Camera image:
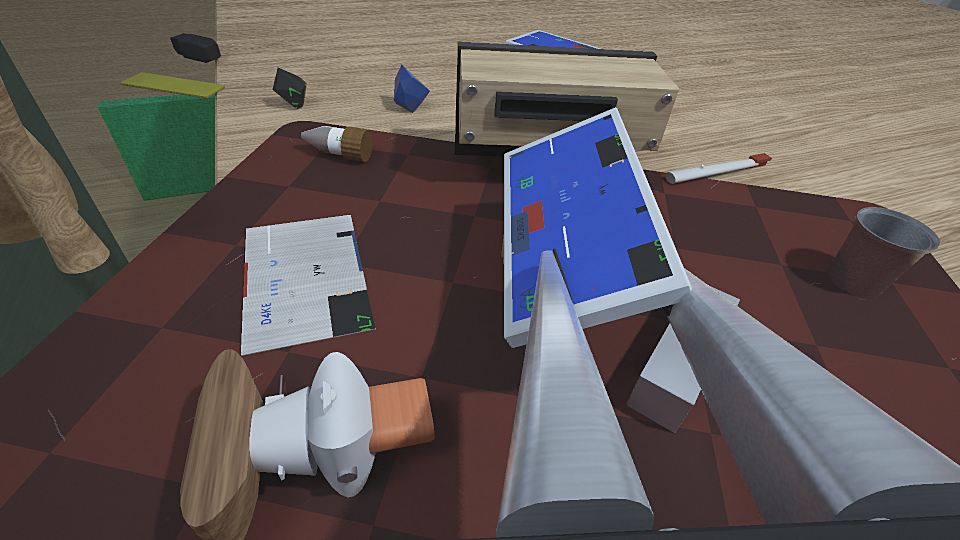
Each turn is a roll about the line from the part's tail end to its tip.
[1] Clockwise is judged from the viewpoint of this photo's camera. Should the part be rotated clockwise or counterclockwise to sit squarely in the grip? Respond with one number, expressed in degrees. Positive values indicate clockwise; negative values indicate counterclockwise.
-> 27
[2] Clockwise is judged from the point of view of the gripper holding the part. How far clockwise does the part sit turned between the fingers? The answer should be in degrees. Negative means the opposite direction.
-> -27
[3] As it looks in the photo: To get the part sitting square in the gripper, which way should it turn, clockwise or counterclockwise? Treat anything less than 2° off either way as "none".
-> clockwise
